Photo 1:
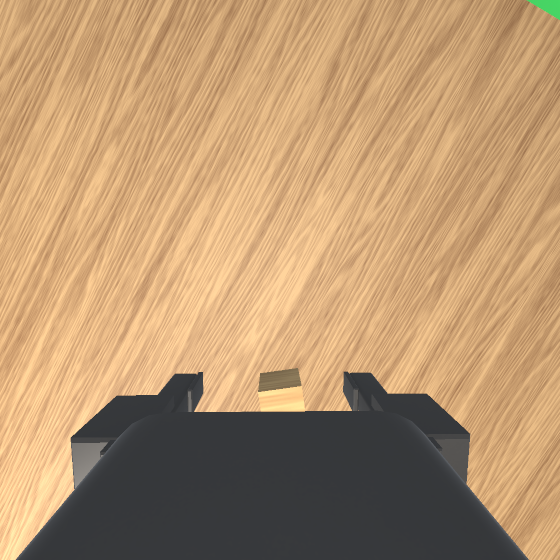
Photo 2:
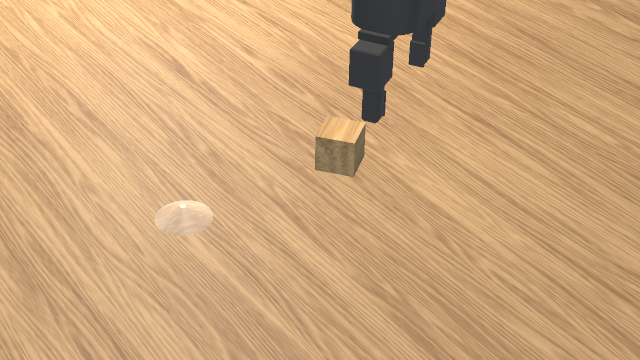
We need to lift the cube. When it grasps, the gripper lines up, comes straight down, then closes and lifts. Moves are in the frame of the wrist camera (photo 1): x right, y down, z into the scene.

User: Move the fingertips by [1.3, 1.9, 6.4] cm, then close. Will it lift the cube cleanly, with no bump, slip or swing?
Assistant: Yes.

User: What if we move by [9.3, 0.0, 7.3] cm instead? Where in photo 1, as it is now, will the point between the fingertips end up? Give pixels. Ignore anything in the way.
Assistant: [395, 347]

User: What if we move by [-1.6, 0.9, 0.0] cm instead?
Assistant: [241, 399]
